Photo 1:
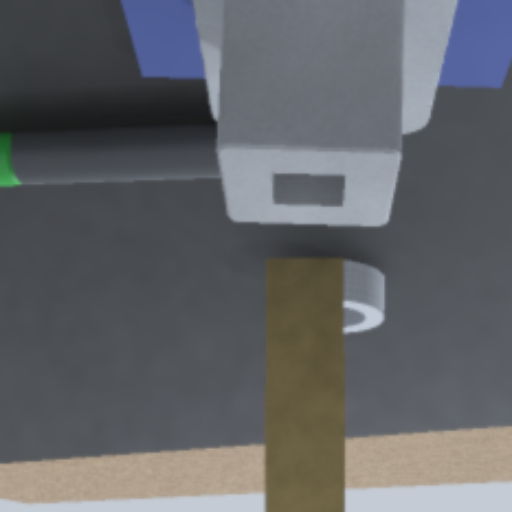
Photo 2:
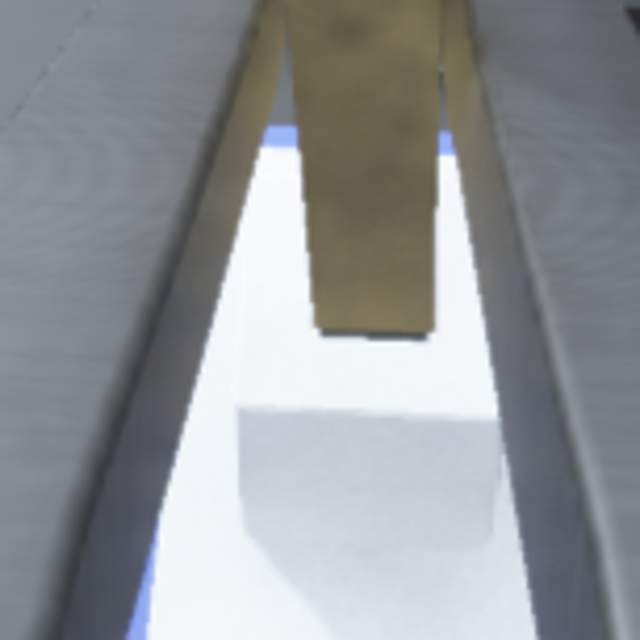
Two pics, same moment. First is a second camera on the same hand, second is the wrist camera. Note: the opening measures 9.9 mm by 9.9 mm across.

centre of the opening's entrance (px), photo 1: [308, 190]
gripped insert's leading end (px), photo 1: [304, 272]
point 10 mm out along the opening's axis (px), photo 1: [305, 260]
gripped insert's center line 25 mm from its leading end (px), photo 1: [304, 463]
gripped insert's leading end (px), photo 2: [376, 275]
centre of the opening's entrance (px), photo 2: [376, 289]
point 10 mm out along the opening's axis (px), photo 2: [378, 226]
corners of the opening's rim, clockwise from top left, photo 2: [322, 238], [433, 243], [431, 342], [316, 337]
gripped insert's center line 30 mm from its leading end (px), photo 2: [369, 52]
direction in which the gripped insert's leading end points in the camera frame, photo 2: [0.03, 0.65, 0.76]
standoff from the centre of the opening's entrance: 14 mm
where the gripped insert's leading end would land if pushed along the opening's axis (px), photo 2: [372, 366]
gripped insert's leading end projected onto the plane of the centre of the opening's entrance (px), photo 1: [308, 165]
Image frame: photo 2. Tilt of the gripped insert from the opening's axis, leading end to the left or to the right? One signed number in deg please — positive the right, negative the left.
2.1
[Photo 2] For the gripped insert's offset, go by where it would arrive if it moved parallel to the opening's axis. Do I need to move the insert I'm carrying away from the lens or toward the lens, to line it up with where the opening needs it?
I need to move it away from the lens.
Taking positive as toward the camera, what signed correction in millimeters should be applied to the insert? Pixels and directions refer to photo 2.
-7 mm
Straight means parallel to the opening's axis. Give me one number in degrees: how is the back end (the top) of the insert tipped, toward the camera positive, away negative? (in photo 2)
+2.1°
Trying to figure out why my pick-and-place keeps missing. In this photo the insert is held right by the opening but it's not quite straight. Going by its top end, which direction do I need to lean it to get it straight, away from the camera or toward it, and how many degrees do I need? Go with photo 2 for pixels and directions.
Away from the camera, 2.1°
